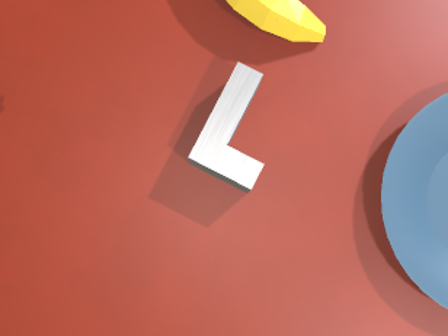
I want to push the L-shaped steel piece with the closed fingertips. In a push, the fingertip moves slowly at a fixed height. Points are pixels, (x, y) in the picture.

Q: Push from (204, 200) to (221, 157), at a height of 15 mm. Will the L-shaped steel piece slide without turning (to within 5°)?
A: Yes
